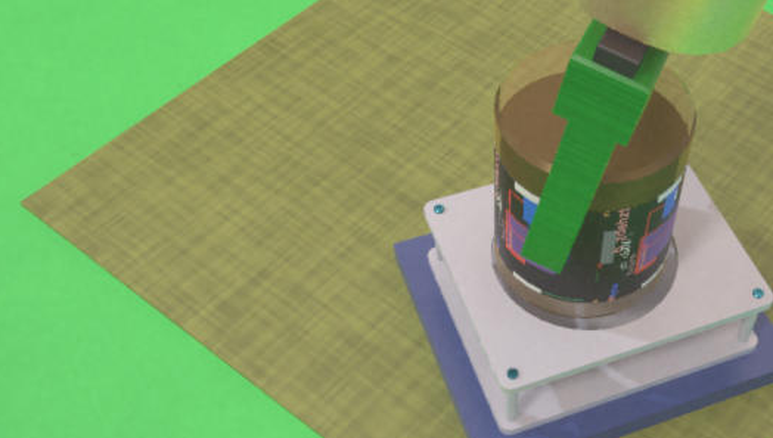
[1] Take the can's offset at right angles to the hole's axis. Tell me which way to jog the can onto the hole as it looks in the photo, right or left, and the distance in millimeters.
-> Right, 2 millimeters
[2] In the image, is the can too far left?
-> Yes
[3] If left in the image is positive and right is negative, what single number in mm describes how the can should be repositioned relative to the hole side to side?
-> -2 mm
